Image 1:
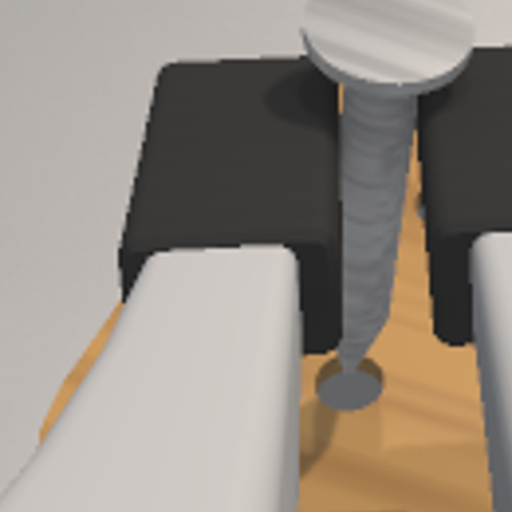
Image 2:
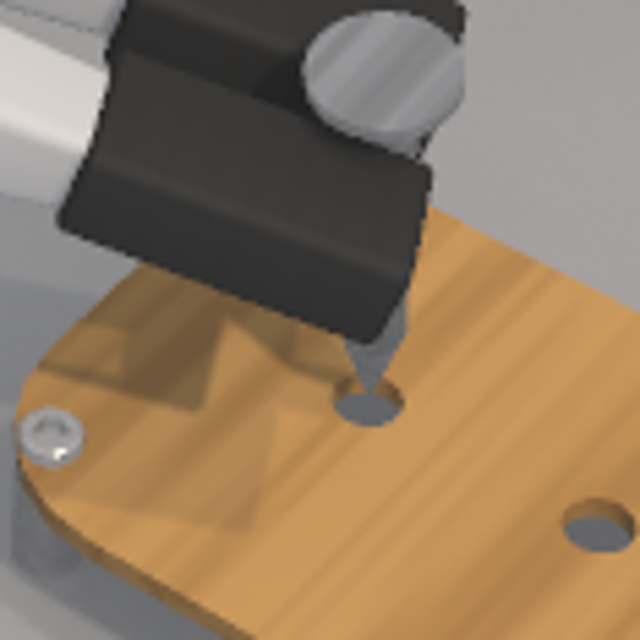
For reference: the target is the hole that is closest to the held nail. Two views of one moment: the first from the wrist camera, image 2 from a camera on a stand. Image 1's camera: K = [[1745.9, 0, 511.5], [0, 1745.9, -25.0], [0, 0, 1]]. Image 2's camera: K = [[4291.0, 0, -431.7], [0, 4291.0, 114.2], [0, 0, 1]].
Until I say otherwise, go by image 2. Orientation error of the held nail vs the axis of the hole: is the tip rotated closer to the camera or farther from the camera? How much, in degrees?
farther, 6°
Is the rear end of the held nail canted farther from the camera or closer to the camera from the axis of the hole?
closer
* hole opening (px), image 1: [349, 382]
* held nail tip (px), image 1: [348, 371]
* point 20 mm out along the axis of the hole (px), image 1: [336, 184]
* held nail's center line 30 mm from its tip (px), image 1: [385, 61]
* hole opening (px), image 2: [367, 400]
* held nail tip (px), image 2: [369, 389]
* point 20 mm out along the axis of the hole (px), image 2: [390, 191]
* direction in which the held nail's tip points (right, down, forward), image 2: [0.11, 0.66, 0.75]
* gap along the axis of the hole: 1.1 mm
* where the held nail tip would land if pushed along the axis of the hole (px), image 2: [367, 400]
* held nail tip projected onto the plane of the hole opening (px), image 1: [349, 381]
